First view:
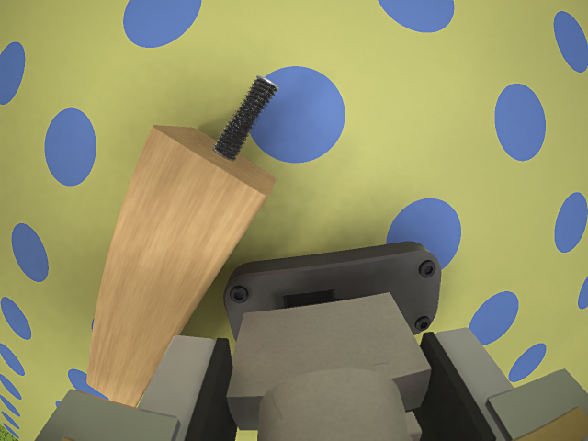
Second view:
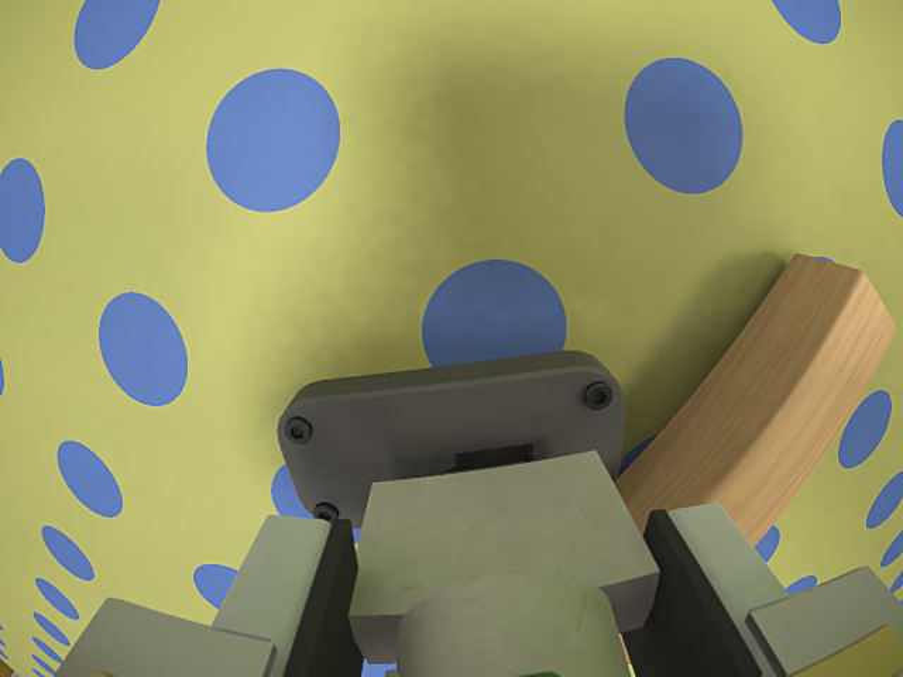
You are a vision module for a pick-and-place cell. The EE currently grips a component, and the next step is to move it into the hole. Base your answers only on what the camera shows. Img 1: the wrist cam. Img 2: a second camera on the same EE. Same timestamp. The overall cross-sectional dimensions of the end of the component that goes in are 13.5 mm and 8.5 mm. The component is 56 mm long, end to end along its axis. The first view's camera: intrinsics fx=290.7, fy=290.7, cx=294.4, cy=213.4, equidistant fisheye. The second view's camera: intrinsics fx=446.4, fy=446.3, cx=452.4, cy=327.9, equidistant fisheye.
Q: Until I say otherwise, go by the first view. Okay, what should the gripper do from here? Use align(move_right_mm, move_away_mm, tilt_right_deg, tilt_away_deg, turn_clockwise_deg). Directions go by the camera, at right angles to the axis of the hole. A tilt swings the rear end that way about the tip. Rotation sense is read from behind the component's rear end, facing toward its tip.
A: align(-2.1, -0.1, 0, 0, 1)

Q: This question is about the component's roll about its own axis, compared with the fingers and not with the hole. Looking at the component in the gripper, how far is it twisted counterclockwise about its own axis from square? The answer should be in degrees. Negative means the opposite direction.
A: 9

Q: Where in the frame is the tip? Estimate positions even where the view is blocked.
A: (317, 306)

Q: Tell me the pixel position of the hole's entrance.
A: (309, 306)

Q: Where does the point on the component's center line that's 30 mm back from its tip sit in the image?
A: (327, 389)

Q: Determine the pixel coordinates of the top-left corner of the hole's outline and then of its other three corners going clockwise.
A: (282, 296), (333, 290), (335, 316), (287, 322)

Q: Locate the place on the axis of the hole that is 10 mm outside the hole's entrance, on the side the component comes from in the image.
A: (311, 328)

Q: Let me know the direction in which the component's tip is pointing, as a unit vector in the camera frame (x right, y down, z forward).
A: [0.00, -0.26, 0.96]

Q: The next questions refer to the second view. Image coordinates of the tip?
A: (485, 471)

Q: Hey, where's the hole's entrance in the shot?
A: (496, 470)

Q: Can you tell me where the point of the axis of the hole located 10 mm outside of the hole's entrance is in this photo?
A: (502, 505)

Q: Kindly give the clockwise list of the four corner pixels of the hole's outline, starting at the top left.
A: (456, 455), (533, 445), (535, 483), (461, 493)

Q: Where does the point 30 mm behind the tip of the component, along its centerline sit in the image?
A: (502, 602)

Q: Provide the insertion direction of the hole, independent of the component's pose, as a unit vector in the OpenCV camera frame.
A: [-0.01, -0.29, 0.96]

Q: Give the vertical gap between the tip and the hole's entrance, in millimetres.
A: 0.2 mm

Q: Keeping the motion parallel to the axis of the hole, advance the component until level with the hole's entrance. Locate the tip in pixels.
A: (485, 471)

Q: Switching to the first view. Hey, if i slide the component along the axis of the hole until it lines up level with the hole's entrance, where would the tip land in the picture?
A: (317, 306)

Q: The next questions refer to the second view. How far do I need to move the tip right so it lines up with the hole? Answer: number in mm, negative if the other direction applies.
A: 2.1

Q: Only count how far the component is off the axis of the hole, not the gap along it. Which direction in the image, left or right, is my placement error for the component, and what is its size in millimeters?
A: Left, 2.1 mm
